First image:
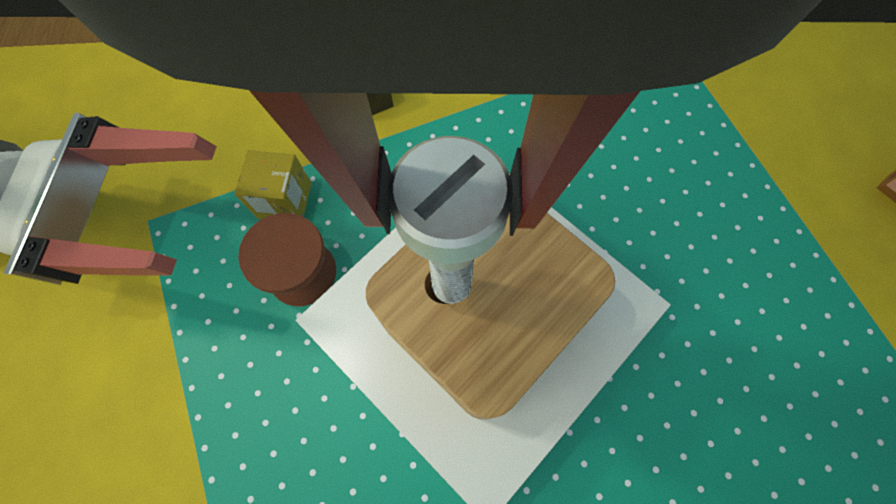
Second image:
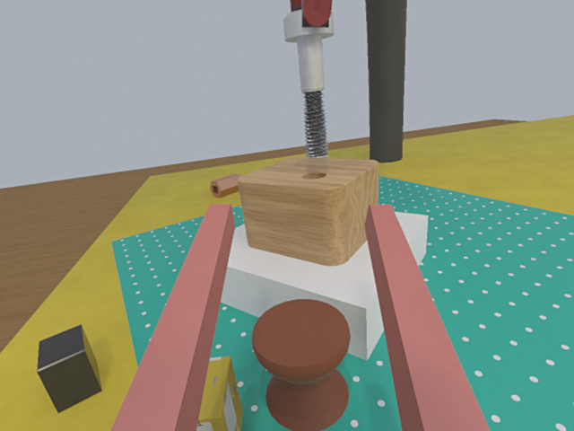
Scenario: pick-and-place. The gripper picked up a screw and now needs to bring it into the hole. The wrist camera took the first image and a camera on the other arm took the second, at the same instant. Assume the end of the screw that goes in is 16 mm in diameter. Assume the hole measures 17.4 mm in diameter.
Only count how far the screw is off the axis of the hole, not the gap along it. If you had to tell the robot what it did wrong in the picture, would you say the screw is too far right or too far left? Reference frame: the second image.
I'd say it's too far right.
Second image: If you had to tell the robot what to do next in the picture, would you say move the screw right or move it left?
I'd say move it left.
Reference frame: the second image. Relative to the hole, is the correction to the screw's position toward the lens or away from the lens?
Toward the lens
